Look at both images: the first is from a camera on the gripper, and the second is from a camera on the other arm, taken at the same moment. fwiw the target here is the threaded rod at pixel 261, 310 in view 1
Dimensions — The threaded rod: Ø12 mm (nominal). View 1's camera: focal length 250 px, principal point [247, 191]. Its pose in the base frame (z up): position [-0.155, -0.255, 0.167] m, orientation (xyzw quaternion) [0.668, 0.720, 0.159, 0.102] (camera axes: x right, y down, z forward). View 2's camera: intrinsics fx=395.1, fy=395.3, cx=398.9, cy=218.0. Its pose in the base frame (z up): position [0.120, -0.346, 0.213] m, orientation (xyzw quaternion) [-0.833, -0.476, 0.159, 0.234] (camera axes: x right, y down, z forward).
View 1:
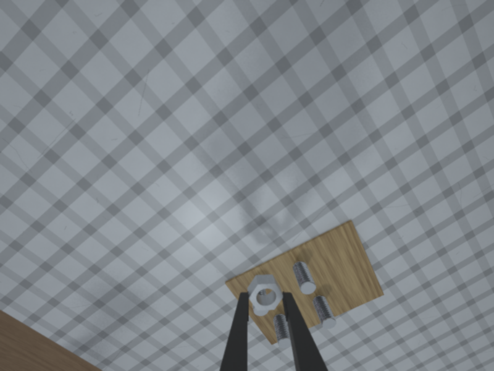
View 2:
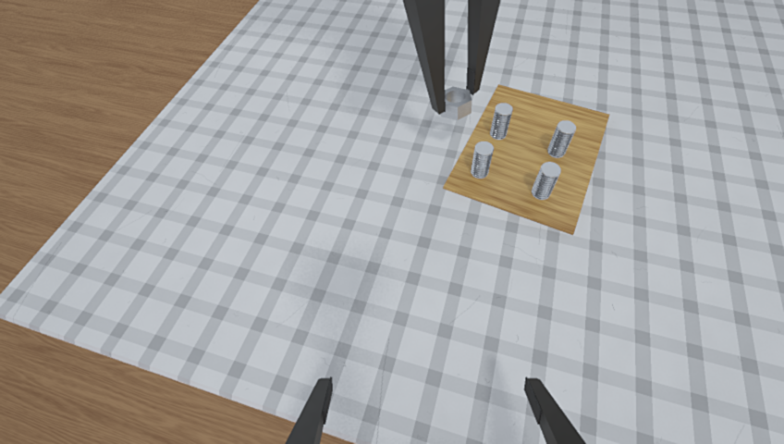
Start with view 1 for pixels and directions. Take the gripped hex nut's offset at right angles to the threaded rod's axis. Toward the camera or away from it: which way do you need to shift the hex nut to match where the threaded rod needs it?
Away
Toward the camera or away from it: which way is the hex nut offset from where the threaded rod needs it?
Toward
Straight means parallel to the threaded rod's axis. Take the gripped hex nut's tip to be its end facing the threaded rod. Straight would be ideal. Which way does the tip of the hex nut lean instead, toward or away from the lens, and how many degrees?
Away from the lens, 6.1°
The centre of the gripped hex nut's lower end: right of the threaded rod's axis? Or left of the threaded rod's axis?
Right
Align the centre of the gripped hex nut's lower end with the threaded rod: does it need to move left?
Yes
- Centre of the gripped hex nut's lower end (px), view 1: [263, 287]
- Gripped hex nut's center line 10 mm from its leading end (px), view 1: [266, 297]
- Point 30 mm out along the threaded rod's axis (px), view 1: [266, 348]
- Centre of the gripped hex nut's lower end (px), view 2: [454, 110]
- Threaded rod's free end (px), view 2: [484, 147]
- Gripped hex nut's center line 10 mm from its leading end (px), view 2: [455, 96]
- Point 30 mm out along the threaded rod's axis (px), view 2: [491, 110]
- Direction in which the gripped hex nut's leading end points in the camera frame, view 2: [0.09, 0.62, 0.78]
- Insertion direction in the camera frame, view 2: [0.04, 0.54, 0.84]
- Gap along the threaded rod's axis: 8.9 mm
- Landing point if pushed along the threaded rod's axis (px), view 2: [453, 120]
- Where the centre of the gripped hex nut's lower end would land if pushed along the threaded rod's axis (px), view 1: [262, 277]
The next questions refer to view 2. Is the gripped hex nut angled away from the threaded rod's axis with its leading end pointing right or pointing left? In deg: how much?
Right, 3.7°
